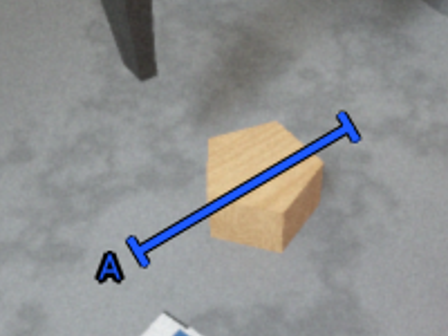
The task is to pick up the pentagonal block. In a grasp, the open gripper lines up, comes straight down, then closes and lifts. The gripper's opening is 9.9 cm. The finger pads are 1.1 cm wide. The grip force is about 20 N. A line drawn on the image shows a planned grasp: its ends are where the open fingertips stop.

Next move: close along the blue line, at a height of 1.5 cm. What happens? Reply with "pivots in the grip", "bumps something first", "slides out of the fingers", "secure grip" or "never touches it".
secure grip
